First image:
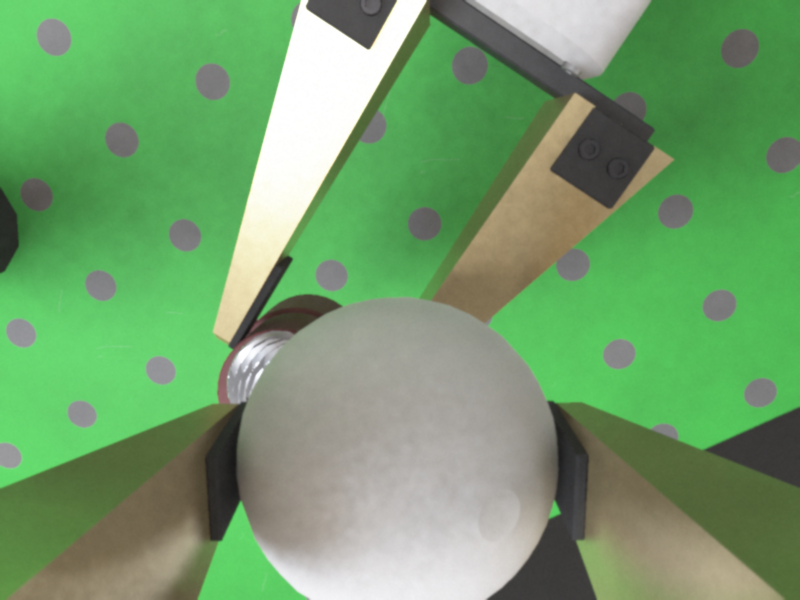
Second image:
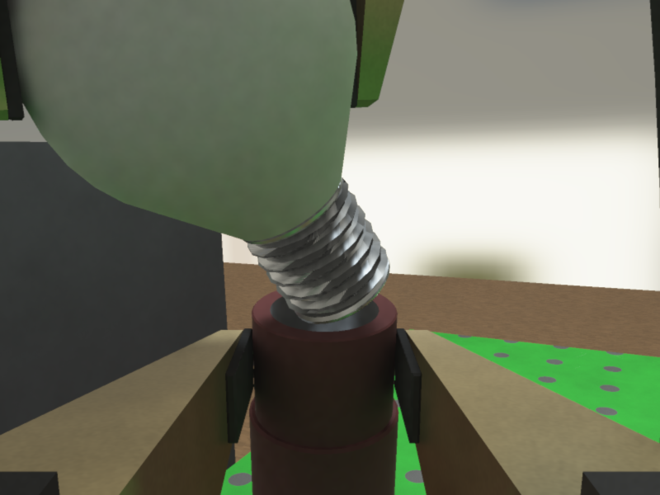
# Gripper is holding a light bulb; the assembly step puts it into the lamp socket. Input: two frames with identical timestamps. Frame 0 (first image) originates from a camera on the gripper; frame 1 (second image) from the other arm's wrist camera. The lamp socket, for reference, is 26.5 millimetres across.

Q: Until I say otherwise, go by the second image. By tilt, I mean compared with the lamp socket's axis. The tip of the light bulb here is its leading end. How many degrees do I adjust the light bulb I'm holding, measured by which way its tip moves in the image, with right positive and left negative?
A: -28°
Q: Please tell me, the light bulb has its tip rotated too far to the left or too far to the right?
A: Too far to the right.
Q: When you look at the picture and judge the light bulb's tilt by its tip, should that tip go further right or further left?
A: The tip should go further left.
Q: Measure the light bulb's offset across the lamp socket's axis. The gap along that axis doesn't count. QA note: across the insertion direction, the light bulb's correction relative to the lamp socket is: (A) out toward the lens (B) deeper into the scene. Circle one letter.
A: B
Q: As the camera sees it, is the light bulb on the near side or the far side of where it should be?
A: the near side
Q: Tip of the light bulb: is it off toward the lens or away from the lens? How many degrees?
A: Away from the lens, 18°
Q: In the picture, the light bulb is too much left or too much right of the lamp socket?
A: Too much right
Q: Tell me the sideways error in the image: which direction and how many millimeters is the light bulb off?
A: Right, 4.1 mm
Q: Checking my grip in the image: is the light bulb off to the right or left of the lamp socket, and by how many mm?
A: Right, 4.1 mm
